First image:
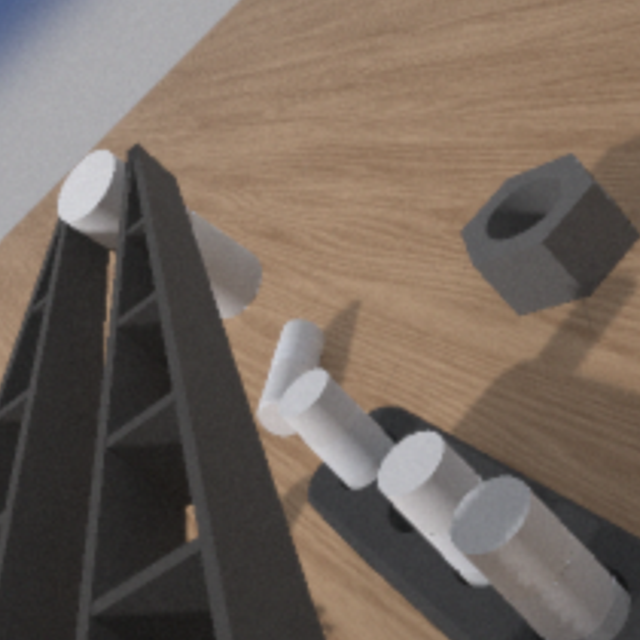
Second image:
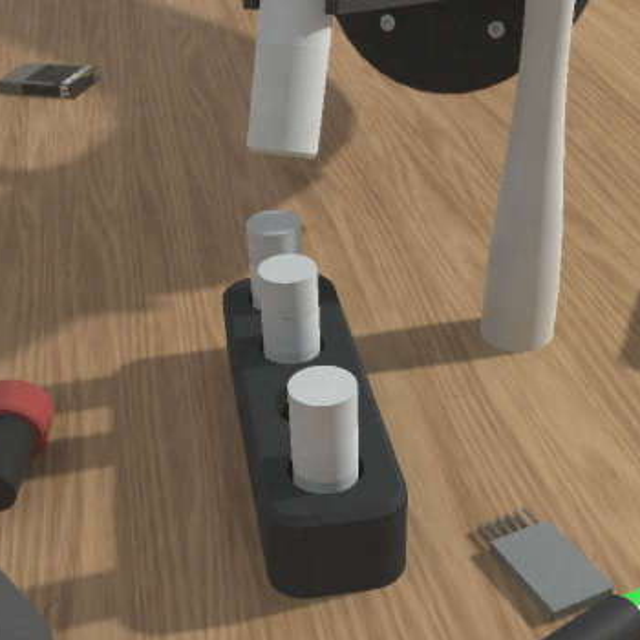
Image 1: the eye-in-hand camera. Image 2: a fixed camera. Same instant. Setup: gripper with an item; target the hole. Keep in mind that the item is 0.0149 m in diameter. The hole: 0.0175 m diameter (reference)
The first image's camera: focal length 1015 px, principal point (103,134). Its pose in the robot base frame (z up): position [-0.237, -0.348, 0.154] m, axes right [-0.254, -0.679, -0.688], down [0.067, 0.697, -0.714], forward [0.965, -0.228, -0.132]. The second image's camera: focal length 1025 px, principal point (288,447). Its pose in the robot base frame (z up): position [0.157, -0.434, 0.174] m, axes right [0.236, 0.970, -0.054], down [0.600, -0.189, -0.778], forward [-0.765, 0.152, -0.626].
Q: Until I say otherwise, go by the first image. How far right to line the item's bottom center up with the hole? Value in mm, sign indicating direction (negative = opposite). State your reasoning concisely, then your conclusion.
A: Bottom at (236,286), hole at (421,497)
Gap along the axis ≈ 62.4 mm
Pushed straight in, it lands at (436,495)
Its miss has a component of 12.9 px right
Scale that way ≈ 4.76 px/mm
Offset = 12.9 / 4.76 = 2.7 mm
=> -2.7
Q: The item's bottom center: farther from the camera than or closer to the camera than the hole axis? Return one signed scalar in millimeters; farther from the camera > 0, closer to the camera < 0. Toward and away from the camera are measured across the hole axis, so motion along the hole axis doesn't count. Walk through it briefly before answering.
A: The first image: bottom at (236,286), hole at (421,497)
The second image: bottom at (281,154), hole at (307,401)
Let g be the gap along the axis, d the offset away from the first image's camera, and s the offset to the right in the first image
s ≈ 2.7 mm
In the first image it looks 50.7 mm out along the axis: 0.84 g + 0.54 d = 50.7
In the second image it looks 52.2 mm out along the axis: 0.81 g - 0.59 d = 52.2
Solving: g = 62.3 mm, d = -3.0 mm
=> -3.0
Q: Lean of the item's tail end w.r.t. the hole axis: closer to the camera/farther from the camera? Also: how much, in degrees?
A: Closer, 21°
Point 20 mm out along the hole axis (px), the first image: (359,433)
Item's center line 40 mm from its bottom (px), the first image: (92,190)
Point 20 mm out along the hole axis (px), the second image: (303,332)
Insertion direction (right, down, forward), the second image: [0.05, 0.78, 0.63]
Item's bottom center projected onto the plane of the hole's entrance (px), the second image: (296,394)
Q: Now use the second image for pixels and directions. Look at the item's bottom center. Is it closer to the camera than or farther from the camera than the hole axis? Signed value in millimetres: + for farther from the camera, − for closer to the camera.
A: 3.2
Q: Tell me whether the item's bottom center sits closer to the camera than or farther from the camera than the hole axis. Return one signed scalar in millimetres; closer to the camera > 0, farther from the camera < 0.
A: -3.2
